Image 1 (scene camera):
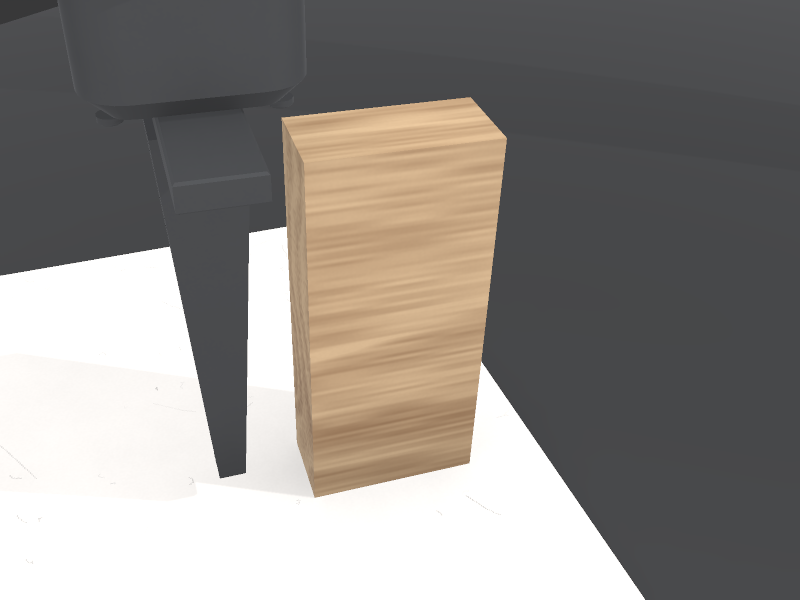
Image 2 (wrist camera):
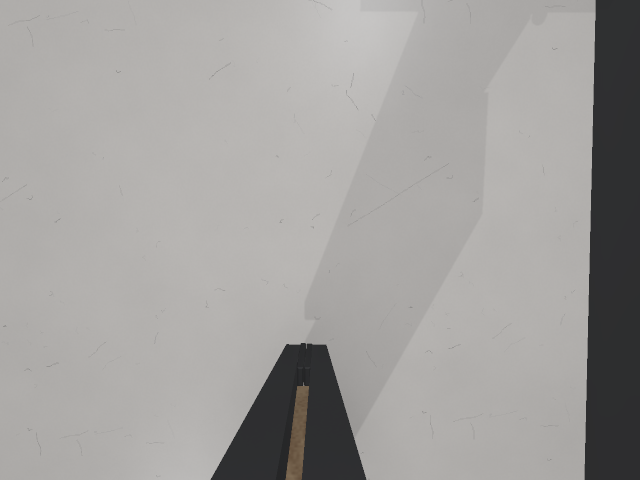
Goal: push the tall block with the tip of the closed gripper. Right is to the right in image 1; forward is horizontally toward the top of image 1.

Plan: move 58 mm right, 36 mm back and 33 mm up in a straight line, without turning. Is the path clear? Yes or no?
No
